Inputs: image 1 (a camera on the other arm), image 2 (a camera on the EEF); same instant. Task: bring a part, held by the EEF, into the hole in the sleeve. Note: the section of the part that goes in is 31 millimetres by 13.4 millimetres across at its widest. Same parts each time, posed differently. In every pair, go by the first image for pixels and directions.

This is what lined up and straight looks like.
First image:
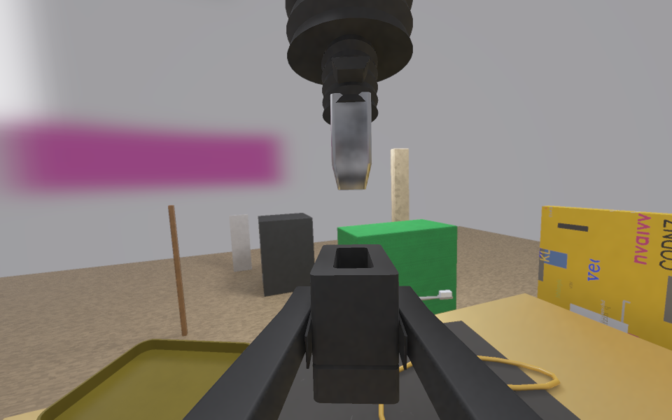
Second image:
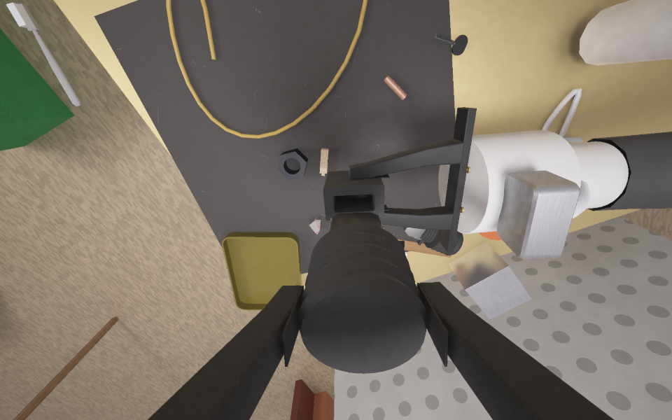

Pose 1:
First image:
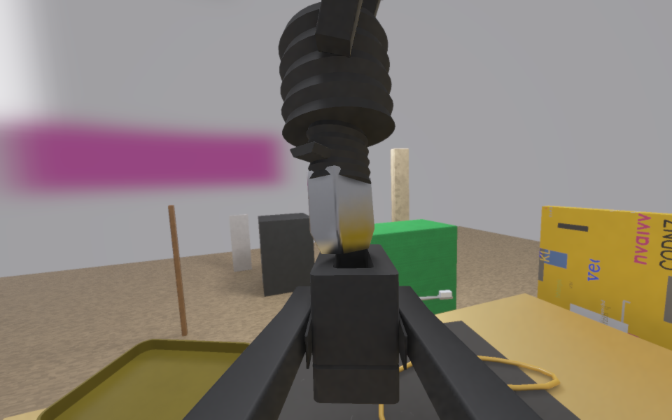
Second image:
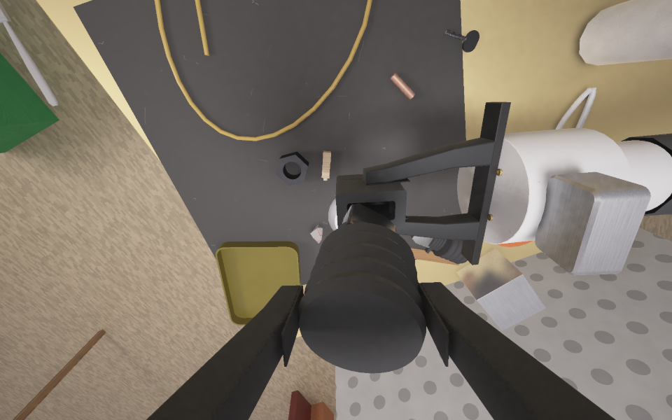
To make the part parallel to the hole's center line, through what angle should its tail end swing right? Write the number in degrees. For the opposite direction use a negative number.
3

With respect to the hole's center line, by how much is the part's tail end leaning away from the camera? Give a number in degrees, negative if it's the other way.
9

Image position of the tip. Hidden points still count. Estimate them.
x=346, y=251

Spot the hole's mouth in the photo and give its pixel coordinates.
x=352, y=256

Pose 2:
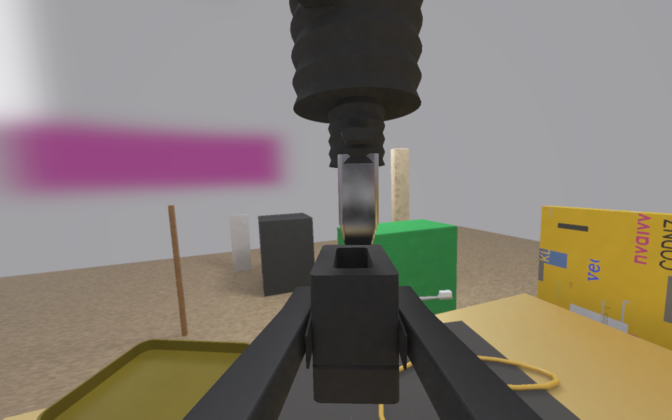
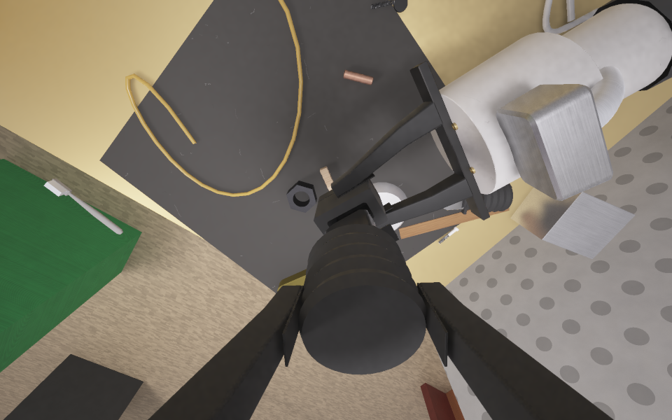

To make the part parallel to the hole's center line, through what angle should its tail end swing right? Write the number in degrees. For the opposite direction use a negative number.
0

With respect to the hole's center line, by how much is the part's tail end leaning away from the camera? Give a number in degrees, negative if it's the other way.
-3

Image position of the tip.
x=357, y=237

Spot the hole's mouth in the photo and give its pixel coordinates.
x=352, y=256

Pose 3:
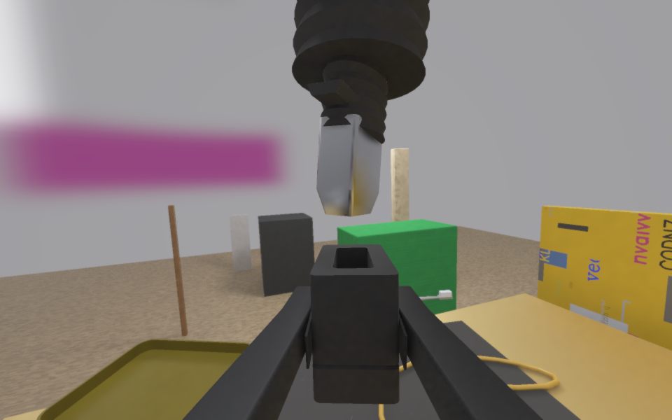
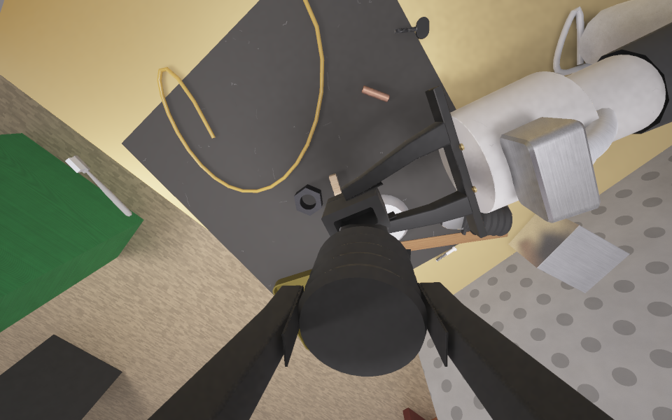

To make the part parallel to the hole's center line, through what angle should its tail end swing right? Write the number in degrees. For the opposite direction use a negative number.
-4

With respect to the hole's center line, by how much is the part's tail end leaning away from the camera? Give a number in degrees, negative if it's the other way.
1

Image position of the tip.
x=349, y=213

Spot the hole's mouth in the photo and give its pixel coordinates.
x=352, y=256

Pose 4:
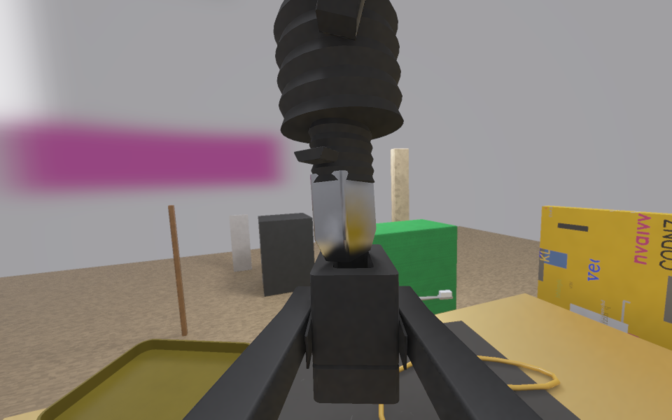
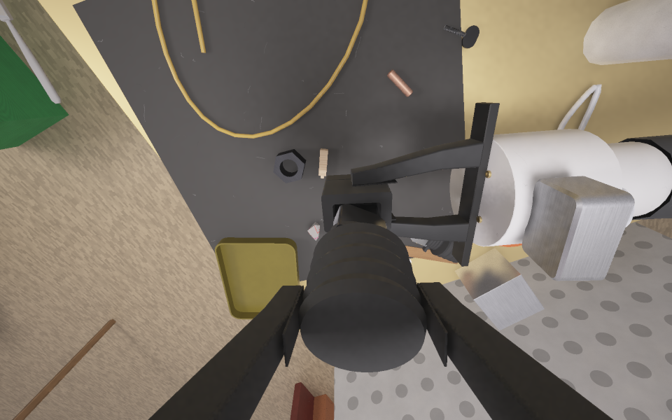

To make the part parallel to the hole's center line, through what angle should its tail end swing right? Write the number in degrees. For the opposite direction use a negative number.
3

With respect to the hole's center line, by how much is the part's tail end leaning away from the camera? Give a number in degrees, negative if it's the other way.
2

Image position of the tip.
x=349, y=254

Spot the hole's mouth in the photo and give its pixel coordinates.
x=352, y=256
